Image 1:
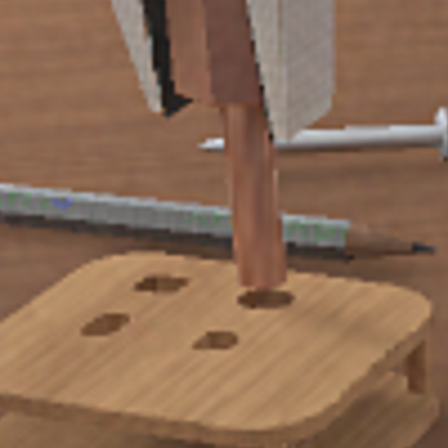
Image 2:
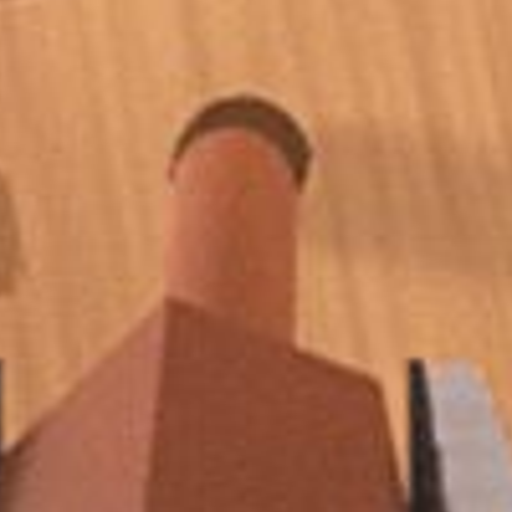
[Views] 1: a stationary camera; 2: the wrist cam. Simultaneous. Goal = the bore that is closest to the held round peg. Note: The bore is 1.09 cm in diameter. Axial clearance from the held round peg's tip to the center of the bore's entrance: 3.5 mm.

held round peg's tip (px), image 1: (262, 280)
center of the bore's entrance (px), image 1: (266, 299)
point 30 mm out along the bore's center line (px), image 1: (257, 144)
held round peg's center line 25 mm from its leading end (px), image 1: (249, 150)
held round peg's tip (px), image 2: (233, 196)
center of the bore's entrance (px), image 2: (242, 174)
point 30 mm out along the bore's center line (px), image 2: (254, 426)
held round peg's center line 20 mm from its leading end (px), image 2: (224, 358)
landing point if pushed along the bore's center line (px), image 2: (232, 172)
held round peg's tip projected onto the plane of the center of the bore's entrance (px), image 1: (263, 298)
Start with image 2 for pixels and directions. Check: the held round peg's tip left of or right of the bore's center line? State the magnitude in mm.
0.7 mm left
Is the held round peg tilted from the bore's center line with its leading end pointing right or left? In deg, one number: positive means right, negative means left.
3
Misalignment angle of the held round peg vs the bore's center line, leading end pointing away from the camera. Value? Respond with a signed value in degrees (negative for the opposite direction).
0
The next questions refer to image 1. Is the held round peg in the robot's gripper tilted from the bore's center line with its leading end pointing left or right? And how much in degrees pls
2° right
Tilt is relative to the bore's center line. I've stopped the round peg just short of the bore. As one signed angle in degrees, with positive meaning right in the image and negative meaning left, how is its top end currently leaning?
-2°
